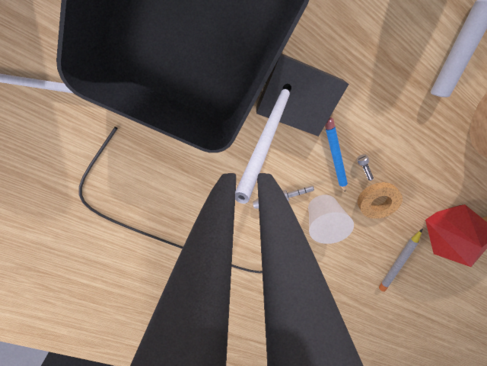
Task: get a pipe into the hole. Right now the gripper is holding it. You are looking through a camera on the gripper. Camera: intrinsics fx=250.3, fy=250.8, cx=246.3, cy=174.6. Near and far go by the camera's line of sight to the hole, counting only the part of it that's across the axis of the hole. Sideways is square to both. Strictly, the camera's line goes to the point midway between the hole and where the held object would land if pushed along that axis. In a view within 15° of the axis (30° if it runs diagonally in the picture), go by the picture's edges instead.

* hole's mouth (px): (287, 88)
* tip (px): (285, 93)
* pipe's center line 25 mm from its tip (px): (279, 106)
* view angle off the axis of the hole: 17 deg
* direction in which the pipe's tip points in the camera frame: [0.27, -0.62, 0.74]
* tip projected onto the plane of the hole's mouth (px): (283, 89)
